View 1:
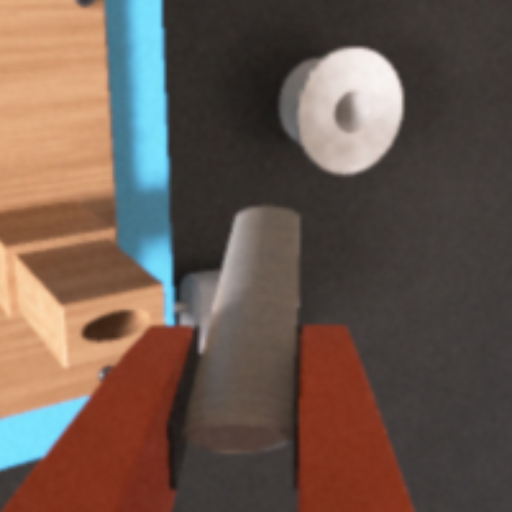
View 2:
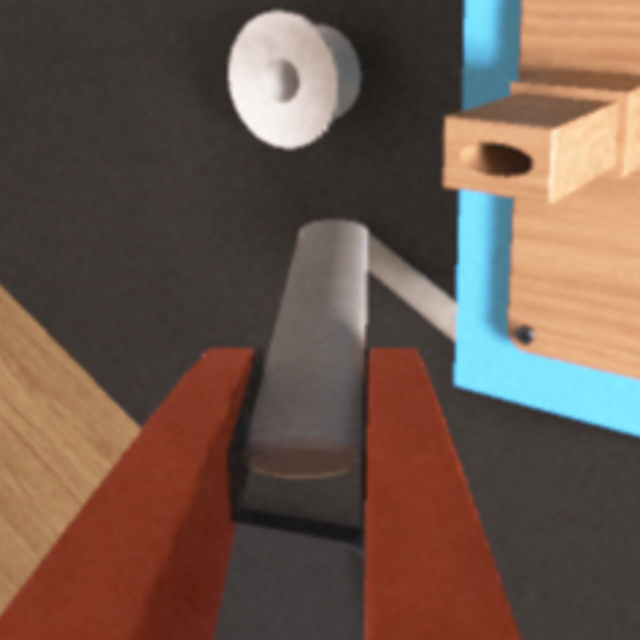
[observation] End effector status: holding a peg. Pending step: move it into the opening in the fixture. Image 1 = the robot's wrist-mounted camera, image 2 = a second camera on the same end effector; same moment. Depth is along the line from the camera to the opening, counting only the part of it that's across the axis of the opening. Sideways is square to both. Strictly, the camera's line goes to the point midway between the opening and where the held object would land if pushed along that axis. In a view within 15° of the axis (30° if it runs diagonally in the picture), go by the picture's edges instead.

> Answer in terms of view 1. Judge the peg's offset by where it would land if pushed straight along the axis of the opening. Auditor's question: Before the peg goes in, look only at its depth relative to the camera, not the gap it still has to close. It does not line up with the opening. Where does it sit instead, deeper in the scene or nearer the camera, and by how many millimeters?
Deeper in the scene, 12.2 mm
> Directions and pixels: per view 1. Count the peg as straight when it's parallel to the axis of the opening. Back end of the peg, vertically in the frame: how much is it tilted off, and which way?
21°, down
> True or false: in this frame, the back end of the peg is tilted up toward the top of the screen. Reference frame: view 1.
False
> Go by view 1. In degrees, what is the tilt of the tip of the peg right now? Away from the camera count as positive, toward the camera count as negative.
+25°
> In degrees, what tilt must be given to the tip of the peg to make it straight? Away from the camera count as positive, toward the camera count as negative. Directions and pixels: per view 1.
-25°
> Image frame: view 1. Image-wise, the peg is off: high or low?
High
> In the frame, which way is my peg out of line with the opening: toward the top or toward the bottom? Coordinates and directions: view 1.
top
